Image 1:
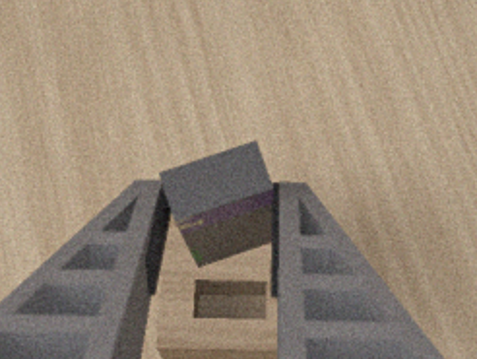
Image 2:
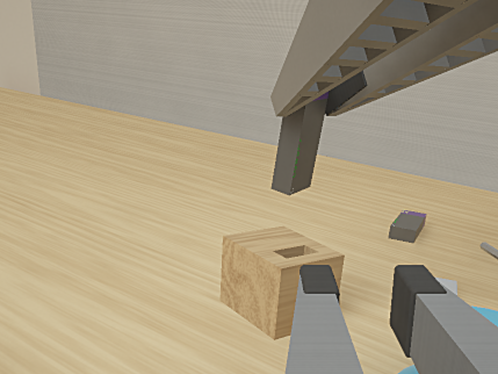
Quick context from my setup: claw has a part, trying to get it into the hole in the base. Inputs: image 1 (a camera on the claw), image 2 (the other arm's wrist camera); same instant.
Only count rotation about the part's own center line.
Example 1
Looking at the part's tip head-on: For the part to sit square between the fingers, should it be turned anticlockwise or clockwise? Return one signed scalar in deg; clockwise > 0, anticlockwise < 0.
-20

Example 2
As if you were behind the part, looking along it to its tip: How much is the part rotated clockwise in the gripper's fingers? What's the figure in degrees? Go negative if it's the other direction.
-20

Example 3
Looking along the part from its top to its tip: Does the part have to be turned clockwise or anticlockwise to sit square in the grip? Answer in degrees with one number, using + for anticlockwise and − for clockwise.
-20
